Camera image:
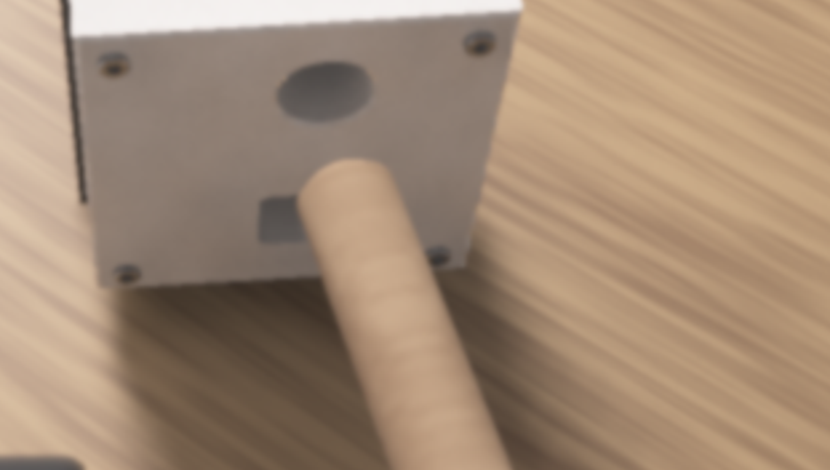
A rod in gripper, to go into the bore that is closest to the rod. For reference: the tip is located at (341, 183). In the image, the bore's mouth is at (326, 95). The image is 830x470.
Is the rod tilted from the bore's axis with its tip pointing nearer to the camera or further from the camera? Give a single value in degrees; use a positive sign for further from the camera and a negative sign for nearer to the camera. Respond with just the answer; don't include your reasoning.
2

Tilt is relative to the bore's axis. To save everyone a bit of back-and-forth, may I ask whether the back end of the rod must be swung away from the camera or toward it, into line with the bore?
Away

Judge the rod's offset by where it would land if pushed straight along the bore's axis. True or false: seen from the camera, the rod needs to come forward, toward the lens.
False

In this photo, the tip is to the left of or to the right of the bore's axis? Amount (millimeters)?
Right, 0.4 mm

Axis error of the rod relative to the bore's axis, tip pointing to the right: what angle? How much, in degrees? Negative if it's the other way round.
-10

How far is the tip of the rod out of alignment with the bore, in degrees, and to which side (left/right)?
10 degrees, left

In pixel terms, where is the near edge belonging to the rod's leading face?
(338, 162)

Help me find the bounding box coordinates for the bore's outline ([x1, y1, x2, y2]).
[276, 63, 375, 125]

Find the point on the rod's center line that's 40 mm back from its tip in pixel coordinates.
(432, 421)

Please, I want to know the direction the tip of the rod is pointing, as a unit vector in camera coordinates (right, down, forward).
[-0.21, -0.76, 0.61]

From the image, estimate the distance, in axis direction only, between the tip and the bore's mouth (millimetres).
17.8 mm

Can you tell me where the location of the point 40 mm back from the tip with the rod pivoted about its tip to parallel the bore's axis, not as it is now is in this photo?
(377, 438)
